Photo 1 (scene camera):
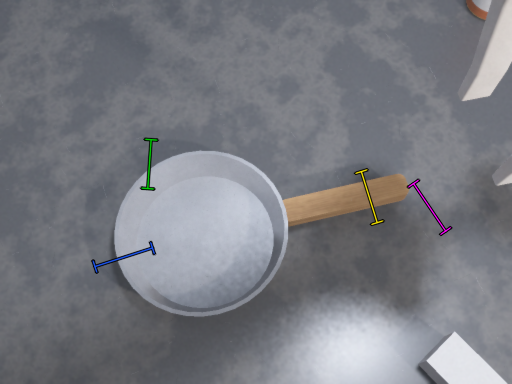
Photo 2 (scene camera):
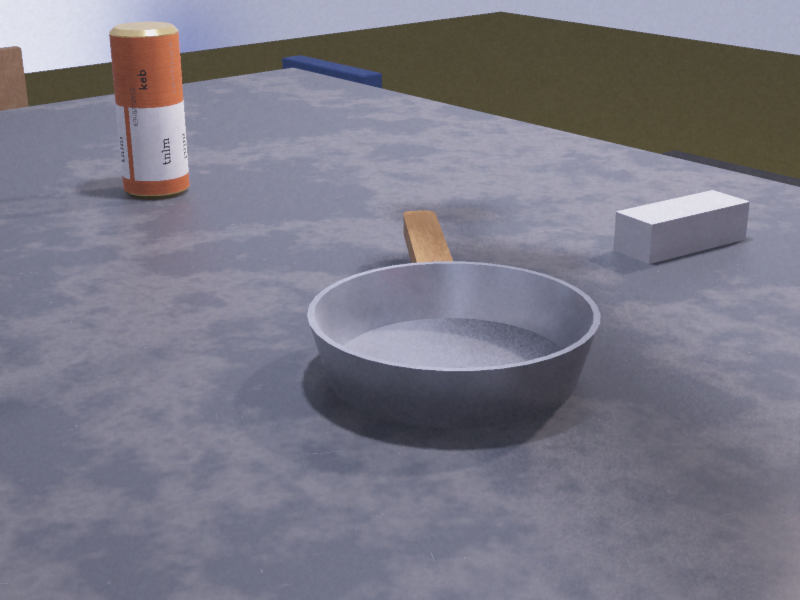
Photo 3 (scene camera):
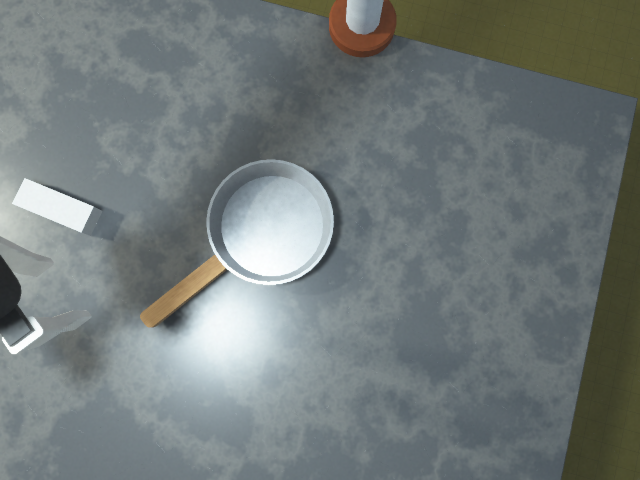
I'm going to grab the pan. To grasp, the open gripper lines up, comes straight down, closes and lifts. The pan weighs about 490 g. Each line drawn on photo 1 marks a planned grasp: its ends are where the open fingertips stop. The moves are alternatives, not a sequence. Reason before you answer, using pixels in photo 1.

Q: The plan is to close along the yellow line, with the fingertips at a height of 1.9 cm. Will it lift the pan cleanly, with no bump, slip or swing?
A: Open fingertips: (361, 171) and (377, 222)
Way in: clear.
The fingers overlap it by 1.2 cm from their tips.
Width at the pads: 2.1 cm
Once gripped, the pads press on it head-on.
Weight: about 490 g
Center of mass: (213, 234), 15.0 cm horizontally from the middle of where it's gripped
That's more twist than the pads can resist.
Answer: No

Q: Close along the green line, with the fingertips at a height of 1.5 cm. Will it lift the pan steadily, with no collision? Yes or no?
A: Open fingertips: (151, 139) and (147, 188)
Way in: a finger hits the pan at (133, 188).
Answer: No
